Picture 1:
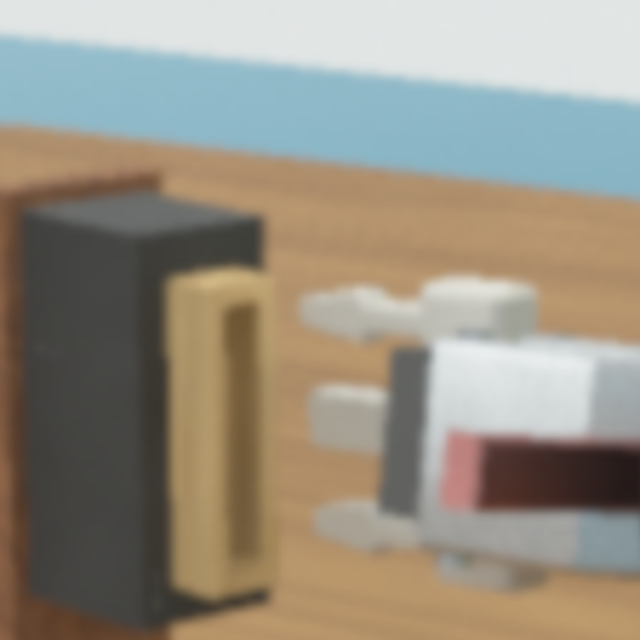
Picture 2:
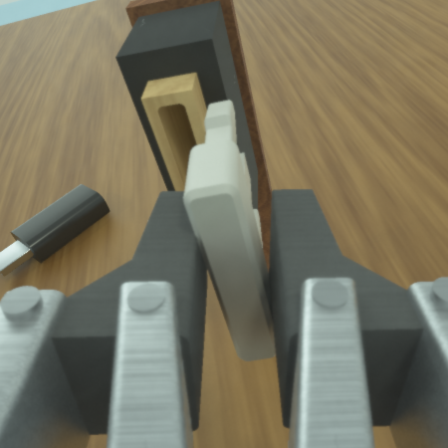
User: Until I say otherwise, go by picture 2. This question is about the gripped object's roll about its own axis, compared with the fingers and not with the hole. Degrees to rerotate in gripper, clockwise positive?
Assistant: +11°
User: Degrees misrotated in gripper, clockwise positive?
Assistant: -11°
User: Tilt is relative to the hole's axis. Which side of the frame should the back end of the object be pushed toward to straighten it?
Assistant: Left
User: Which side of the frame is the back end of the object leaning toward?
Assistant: Right
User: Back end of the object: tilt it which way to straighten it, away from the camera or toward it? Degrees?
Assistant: Away from the camera, 5°
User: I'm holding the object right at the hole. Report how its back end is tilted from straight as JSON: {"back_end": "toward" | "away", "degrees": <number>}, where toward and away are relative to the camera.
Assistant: {"back_end": "toward", "degrees": 5}
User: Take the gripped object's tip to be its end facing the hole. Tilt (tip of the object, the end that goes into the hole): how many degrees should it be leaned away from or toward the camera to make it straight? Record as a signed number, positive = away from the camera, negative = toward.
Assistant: -5°
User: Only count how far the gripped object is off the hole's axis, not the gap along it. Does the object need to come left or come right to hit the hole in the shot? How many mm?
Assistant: Left, 10.0 mm
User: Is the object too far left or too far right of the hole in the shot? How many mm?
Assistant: Right, 10.0 mm
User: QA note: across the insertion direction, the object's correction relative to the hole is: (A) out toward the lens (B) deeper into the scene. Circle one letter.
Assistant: B
